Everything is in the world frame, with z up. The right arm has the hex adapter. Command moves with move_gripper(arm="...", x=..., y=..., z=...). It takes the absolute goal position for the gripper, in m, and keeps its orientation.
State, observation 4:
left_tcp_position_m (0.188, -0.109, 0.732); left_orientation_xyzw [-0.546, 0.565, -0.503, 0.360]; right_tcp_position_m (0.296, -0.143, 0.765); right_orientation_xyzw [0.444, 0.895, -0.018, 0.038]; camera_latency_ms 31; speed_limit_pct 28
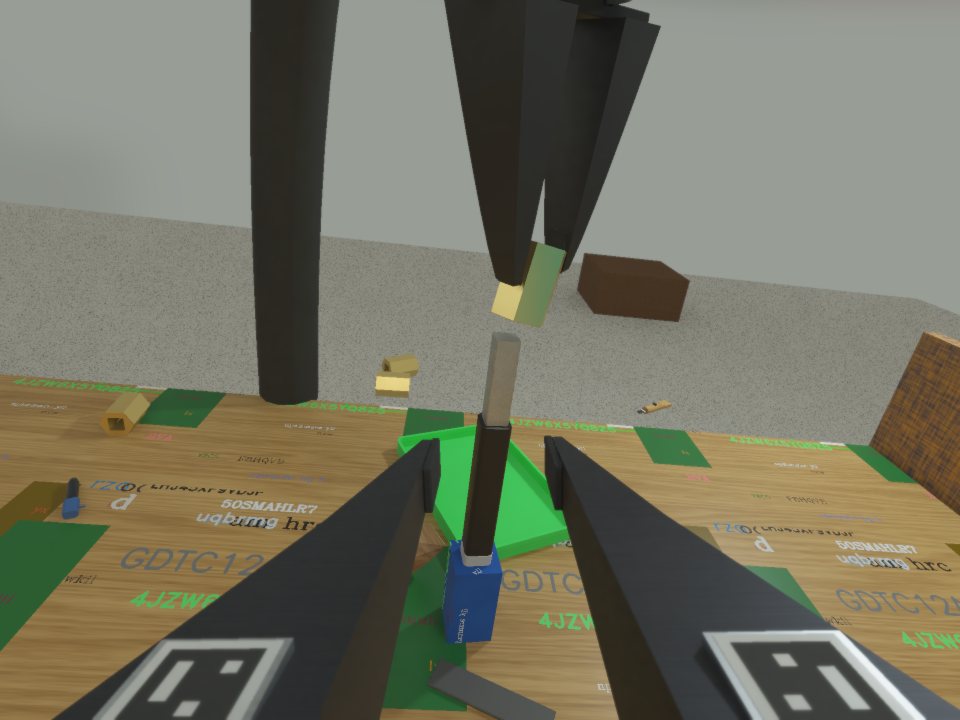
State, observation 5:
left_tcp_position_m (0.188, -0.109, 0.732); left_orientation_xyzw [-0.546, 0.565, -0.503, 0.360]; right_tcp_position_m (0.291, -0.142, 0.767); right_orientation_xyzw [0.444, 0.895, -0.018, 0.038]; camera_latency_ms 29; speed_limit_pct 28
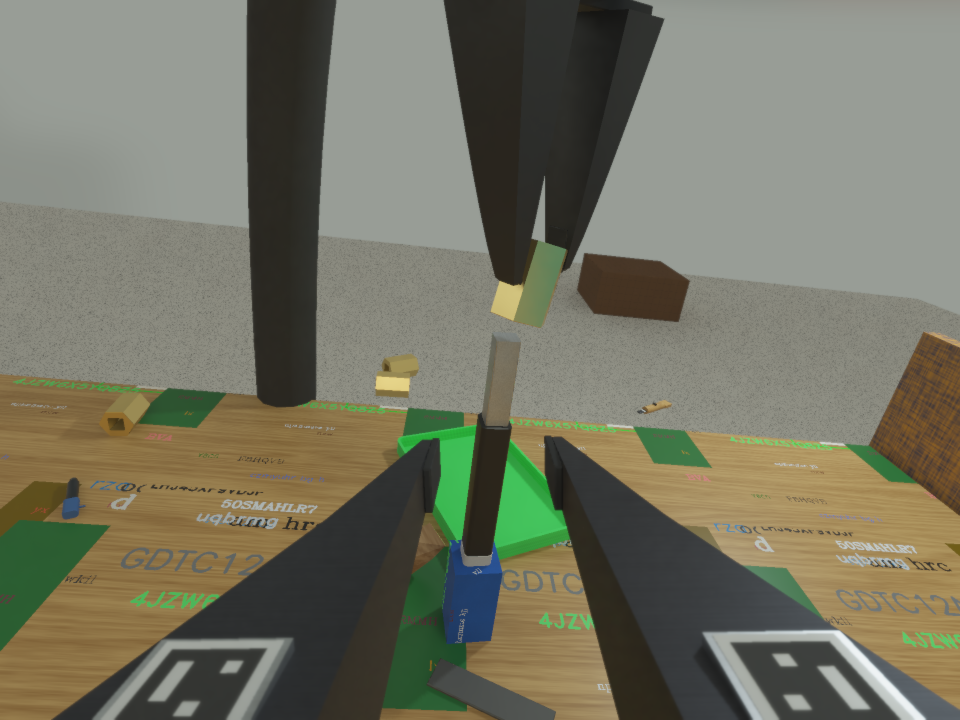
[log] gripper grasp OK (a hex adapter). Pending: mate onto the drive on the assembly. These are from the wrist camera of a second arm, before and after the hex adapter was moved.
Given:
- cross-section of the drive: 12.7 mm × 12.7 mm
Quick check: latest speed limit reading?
28%

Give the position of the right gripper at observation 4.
(0.296, -0.143, 0.765)

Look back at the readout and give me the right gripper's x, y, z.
(0.291, -0.142, 0.767)
